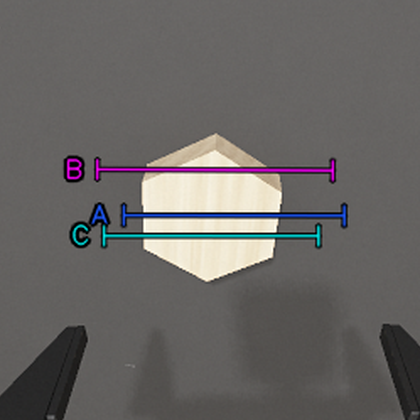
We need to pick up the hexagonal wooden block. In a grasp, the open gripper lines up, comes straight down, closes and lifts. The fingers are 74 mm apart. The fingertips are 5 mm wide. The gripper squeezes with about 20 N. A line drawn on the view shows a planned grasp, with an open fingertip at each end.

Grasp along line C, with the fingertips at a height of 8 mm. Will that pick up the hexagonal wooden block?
Yes
